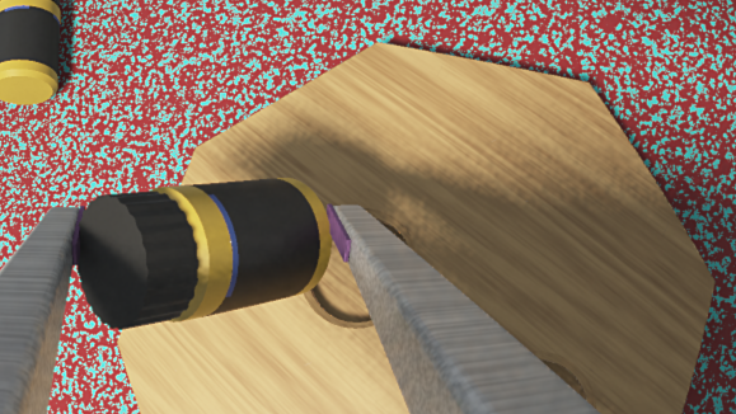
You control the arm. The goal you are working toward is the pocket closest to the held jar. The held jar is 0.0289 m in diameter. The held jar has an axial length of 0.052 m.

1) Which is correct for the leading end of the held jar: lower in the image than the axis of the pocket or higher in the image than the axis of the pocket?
higher
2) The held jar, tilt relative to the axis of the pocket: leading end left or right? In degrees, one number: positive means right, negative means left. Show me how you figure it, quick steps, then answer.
Leading end at [292, 235]
50 mm back along its center line: [118, 261]
If it were straight, that would be at [215, 172]
The difference has a component of 117.9 px left
At about 4.75 px/mm, that's 117.9 / 4.75 = 24.8 mm
Its rear end leans asin(24.8 / 50) = 30° that way, so its leading end points right
Final answer: 30
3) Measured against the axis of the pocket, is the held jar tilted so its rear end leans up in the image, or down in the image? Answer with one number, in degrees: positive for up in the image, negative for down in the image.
-14
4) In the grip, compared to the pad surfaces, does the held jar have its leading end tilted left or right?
right
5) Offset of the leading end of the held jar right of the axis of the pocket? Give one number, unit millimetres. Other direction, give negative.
-8.6
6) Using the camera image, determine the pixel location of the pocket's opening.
[358, 267]
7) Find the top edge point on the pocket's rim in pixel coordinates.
[353, 215]
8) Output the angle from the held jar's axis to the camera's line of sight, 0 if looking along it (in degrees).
45°
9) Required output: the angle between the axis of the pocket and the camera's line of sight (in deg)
16°
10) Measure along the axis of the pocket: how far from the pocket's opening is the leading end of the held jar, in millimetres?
39.1 mm
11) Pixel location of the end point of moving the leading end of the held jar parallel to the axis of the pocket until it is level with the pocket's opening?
[329, 266]
